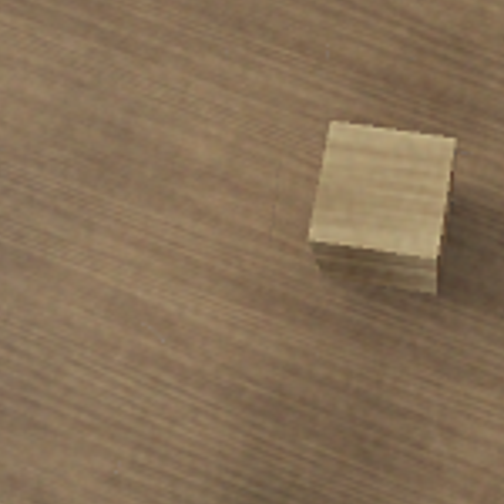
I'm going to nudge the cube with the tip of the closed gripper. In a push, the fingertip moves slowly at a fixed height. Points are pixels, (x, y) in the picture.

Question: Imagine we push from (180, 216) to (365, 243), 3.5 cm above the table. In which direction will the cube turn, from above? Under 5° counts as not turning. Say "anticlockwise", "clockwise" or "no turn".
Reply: anticlockwise
